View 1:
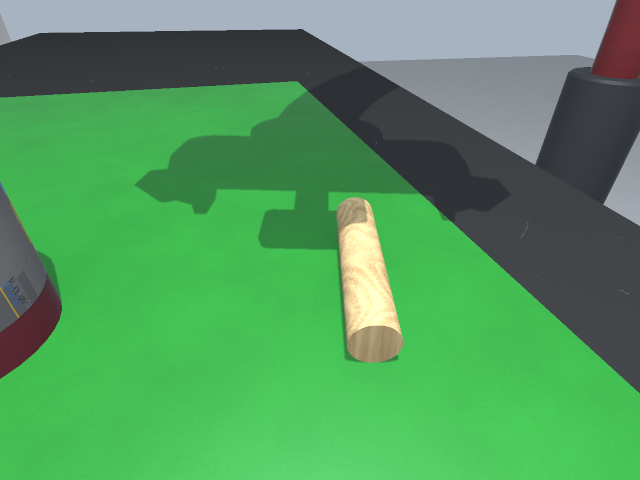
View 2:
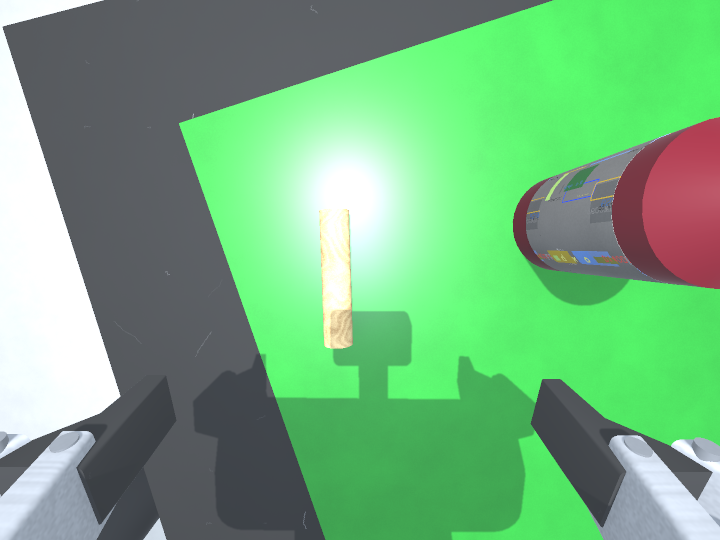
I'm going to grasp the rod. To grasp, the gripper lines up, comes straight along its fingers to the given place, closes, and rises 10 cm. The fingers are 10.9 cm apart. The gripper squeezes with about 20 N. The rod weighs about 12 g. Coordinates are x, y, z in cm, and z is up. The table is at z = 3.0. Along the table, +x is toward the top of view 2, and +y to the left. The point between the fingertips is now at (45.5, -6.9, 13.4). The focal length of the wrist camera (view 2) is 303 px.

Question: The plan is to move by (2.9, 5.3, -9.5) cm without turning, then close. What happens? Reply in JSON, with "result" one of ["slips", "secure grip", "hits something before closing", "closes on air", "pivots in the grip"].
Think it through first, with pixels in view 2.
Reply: Open fingertips: (177, 273) and (358, 276)
Their height above the table: 1.0 cm
Way in: clear.
The fingers overlap it by 1.0 cm from their tips.
Width at the pads: 1.7 cm
Once gripped, the pads press on it head-on.
Weight: about 12 g
Center of mass: (336, 278)
The pads can hold that.
Answer: {"result": "secure grip"}
